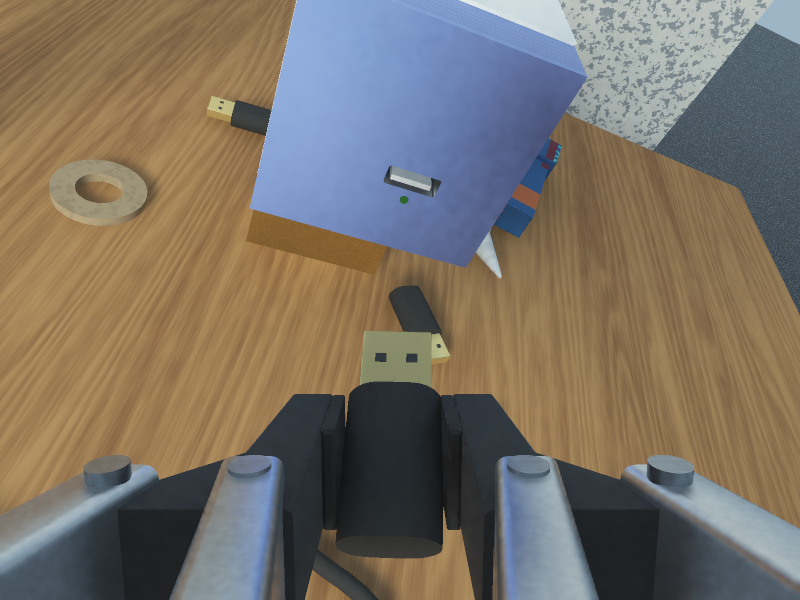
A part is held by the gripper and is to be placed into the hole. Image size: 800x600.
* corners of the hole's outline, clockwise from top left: (389, 164), (442, 181), (433, 197), (382, 182)
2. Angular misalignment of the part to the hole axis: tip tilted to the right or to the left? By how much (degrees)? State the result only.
right, 1°
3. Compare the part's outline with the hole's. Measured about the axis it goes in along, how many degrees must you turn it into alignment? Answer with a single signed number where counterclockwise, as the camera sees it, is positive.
-20 degrees
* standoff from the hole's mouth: 42.6 mm
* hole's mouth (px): (412, 181)
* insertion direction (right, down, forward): [0.01, -0.74, 0.67]
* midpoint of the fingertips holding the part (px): (392, 437)
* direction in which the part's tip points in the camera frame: [0.03, -0.77, 0.63]
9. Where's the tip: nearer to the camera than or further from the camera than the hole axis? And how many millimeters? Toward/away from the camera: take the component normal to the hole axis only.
further, 2.7 mm
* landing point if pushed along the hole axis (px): (399, 191)
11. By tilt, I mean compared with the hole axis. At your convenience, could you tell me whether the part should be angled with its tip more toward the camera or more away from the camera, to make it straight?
Away
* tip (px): (397, 338)
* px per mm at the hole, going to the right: 4.5
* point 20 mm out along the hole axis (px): (413, 241)
